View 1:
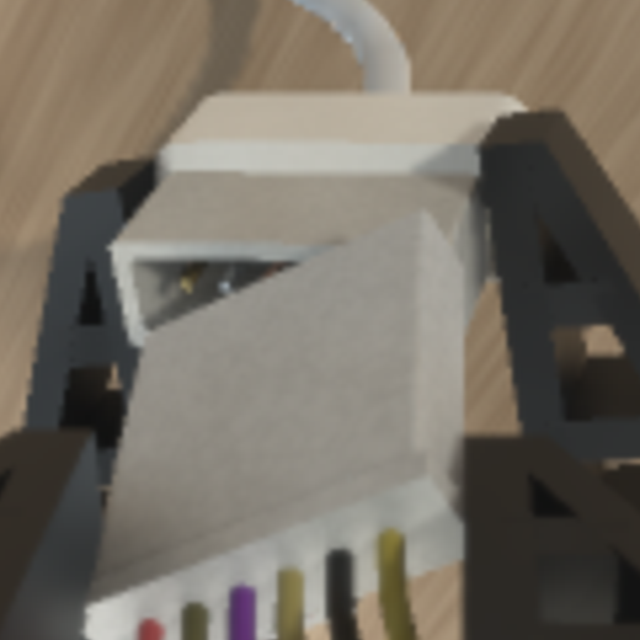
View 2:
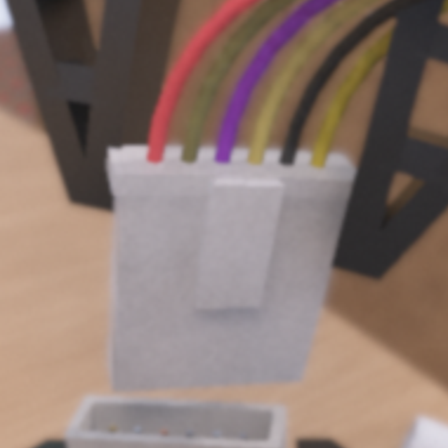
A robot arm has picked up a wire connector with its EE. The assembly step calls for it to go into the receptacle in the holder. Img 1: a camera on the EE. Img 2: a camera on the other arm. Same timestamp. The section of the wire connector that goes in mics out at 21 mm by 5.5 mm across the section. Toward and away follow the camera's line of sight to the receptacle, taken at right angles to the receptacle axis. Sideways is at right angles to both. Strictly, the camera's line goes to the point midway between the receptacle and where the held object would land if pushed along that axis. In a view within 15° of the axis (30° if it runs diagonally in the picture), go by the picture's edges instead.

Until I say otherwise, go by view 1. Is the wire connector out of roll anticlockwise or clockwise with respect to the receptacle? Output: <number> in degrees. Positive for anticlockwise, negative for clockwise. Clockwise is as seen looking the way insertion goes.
22.5
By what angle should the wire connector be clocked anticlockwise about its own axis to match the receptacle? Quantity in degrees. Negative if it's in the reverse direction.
-22.5
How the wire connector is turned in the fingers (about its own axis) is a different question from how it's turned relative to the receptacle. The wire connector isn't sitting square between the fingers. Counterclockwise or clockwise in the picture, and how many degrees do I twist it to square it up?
Clockwise, 28.5°
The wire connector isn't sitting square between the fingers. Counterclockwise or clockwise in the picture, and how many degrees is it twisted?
Counterclockwise, 28.5°
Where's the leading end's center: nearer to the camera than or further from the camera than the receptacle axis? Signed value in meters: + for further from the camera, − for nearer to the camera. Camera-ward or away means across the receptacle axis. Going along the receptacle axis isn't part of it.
-0.0039
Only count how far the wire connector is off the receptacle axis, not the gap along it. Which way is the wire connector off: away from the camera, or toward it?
toward
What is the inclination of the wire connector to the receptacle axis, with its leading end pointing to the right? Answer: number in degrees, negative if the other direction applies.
-13.2
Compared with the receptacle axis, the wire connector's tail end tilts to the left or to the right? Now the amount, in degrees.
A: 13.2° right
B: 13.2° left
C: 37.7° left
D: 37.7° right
A
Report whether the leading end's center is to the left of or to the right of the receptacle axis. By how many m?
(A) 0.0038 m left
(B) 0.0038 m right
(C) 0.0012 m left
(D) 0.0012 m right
D
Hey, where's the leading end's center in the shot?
(300, 301)
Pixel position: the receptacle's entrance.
(281, 298)
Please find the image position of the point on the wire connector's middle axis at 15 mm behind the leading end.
(281, 458)
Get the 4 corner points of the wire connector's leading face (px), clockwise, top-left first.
(142, 332), (425, 204), (467, 269), (188, 389)
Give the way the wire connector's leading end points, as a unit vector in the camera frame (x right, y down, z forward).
[0.02, -0.68, 0.74]
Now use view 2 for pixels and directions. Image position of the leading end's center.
(205, 372)
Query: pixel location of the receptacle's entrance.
(175, 420)
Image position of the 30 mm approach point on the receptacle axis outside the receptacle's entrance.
(151, 151)
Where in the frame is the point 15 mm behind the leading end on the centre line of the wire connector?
(223, 254)
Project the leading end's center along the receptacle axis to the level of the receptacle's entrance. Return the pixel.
(207, 408)
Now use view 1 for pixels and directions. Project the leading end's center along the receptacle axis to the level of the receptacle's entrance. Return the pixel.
(321, 265)
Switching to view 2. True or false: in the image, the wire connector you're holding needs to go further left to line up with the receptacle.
True
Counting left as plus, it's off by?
-3.7 mm
